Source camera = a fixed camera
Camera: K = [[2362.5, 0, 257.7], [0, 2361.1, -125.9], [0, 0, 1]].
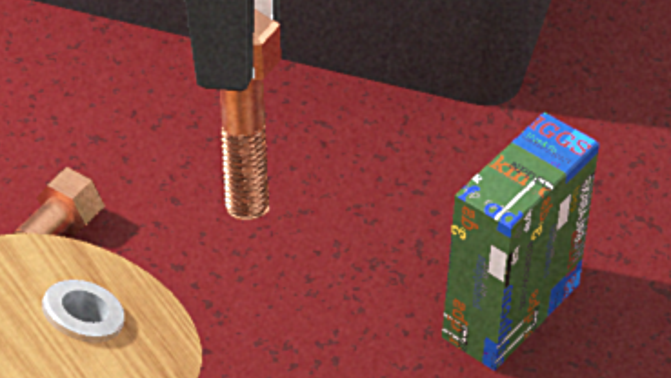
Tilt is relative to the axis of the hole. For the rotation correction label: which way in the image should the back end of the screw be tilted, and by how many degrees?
Right, 21°
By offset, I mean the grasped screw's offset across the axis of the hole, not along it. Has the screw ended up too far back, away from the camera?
Yes
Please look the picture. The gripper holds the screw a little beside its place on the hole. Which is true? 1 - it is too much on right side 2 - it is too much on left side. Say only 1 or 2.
1
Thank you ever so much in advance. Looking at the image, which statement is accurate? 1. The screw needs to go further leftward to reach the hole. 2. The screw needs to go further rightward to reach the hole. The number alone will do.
1
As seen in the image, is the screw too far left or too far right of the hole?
Too far right
